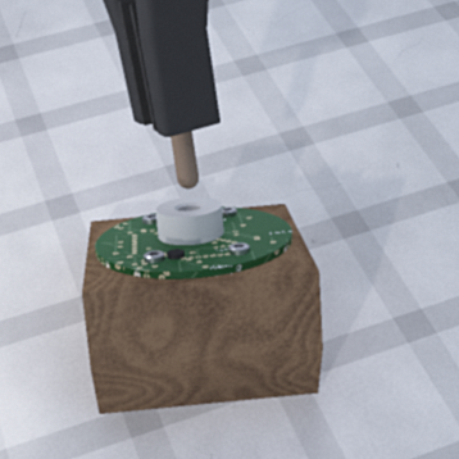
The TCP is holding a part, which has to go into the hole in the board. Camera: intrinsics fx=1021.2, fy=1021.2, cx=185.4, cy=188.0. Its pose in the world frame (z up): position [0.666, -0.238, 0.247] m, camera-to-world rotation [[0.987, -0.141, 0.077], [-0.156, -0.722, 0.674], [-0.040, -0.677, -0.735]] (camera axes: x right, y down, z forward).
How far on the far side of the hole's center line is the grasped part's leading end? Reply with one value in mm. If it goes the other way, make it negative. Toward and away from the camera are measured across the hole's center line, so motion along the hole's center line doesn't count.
-3
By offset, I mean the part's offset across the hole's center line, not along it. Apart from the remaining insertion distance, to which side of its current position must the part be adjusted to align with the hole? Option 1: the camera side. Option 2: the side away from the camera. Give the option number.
2
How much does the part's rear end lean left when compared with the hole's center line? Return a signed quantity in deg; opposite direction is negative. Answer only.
4
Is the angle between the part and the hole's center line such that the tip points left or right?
right
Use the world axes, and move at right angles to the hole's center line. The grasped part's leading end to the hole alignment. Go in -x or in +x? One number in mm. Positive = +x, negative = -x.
0
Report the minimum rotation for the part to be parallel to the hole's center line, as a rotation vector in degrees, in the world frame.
[13, 2, -2]
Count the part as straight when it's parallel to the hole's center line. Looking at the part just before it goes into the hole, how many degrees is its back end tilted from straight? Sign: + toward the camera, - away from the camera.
-13°
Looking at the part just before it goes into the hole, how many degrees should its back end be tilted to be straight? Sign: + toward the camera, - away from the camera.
+13°
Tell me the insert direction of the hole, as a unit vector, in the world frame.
[-0.04, -0.52, -0.85]
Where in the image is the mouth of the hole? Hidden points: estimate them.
(188, 206)
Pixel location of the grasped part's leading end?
(189, 188)
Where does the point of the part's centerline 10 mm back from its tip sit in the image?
(184, 153)
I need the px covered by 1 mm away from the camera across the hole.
1.0
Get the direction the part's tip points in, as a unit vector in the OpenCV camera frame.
[0.15, 0.99, 0.05]
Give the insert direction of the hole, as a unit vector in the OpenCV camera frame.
[0.08, 0.96, 0.27]
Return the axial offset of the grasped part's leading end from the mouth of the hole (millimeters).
6 mm
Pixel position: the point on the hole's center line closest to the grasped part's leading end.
(187, 186)
